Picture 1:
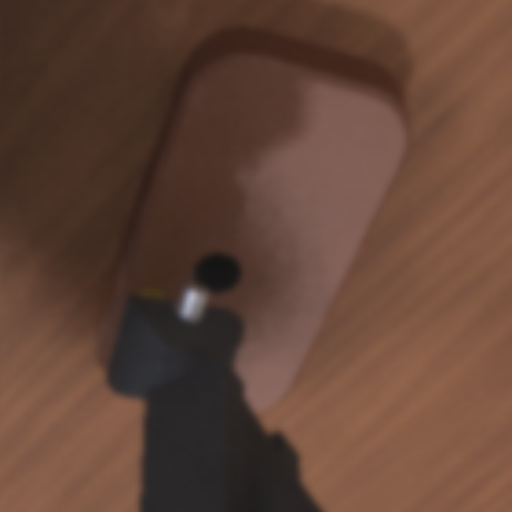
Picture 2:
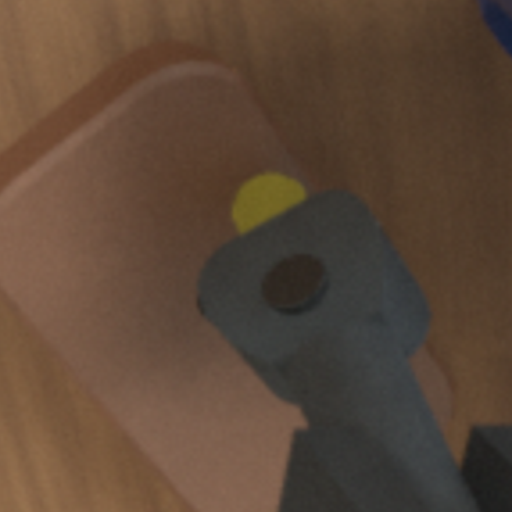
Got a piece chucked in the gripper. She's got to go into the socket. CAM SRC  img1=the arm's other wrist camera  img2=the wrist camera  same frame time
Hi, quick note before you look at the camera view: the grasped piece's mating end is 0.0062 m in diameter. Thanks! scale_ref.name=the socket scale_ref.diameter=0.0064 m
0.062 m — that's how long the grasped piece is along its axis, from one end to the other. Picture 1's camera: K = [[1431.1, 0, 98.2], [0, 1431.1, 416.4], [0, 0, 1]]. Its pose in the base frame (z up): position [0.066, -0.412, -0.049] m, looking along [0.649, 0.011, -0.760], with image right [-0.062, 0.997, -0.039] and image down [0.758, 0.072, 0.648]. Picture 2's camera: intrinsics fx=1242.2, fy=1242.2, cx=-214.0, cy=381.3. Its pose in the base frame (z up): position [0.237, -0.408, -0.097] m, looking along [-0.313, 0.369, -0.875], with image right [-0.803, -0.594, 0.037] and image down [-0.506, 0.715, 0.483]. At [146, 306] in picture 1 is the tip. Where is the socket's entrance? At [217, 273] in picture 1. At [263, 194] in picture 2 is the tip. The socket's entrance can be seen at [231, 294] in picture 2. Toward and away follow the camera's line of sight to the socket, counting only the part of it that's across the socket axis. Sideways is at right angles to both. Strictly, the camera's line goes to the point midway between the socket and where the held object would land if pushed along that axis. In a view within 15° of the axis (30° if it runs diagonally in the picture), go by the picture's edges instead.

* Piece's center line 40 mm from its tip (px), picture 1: [243, 461]
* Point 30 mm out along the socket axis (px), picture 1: [224, 425]
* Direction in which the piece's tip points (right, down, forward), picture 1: [-0.23, -0.48, 0.85]
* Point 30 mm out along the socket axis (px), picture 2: [375, 468]
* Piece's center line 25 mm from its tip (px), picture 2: [362, 405]
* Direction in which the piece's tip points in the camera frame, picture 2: [-0.04, -0.74, 0.67]
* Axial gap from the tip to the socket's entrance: 0.9 mm
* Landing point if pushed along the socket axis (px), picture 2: [259, 191]
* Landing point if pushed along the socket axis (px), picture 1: [146, 302]
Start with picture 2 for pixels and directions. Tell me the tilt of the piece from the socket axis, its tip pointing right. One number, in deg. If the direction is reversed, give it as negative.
13.2
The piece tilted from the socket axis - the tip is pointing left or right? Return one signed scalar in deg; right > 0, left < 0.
13.2
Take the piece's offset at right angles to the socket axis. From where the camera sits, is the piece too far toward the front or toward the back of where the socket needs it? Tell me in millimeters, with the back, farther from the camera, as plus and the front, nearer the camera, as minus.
-6.5 mm
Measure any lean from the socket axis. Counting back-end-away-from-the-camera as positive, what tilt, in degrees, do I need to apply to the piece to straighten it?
-13.8 degrees
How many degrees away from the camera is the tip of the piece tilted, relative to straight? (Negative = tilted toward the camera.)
-13.8°
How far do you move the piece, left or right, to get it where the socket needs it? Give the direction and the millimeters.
8.0 mm left
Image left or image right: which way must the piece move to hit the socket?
Image left
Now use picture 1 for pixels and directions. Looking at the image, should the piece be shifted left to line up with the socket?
No
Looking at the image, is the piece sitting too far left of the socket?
Yes
